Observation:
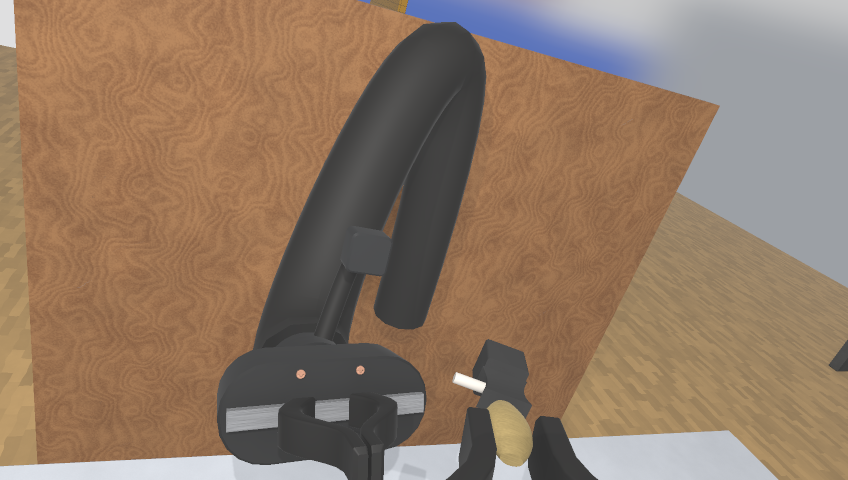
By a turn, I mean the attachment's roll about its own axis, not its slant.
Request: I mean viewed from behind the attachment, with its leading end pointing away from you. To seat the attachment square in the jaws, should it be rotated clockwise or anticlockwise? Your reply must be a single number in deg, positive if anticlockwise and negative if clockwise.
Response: 12.6

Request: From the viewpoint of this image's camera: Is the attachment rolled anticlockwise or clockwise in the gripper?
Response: clockwise
